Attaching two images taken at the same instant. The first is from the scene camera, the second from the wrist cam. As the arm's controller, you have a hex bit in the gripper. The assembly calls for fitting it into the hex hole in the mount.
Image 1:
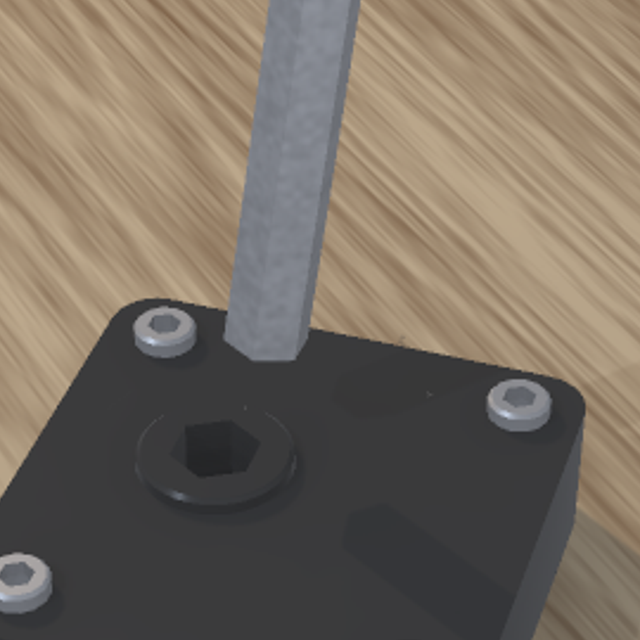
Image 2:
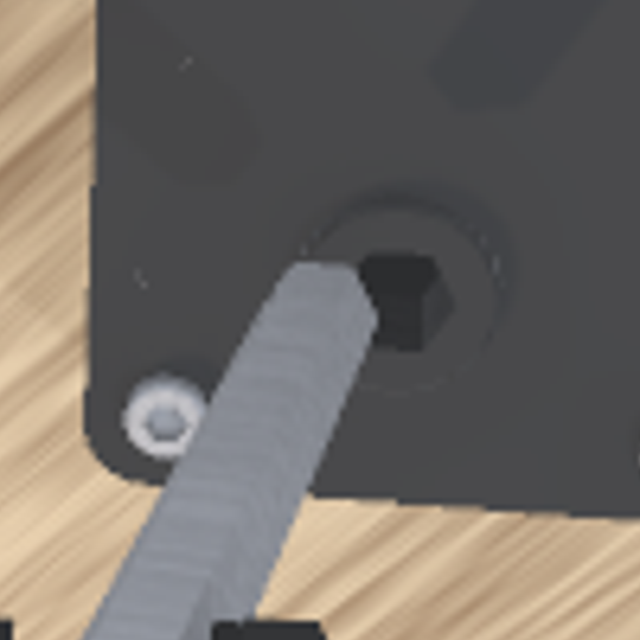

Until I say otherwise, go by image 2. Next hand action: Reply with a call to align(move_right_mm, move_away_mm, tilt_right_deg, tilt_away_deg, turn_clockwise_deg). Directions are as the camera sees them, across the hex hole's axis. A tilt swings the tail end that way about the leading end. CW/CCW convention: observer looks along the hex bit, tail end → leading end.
align(4.6, 3.0, 7, 6, 0)
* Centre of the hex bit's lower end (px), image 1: (265, 343)
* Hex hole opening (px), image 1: (215, 448)
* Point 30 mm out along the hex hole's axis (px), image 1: (207, 146)
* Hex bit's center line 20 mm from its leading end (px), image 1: (296, 127)
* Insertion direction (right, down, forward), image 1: [-0.02, 0.74, 0.67]
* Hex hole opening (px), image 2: (396, 302)
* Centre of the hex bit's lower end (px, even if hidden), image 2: (321, 310)
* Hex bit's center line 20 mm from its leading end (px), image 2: (264, 428)
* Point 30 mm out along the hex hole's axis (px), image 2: (392, 532)
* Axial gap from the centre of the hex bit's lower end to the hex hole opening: 8.3 mm
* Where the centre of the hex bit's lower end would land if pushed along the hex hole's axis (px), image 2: (325, 255)
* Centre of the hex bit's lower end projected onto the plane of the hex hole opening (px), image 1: (266, 421)
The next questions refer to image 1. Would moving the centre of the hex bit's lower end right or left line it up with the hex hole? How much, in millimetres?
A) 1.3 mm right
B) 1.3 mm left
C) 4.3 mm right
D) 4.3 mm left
D
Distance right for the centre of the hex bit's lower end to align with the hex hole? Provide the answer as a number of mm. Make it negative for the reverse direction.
-4.3
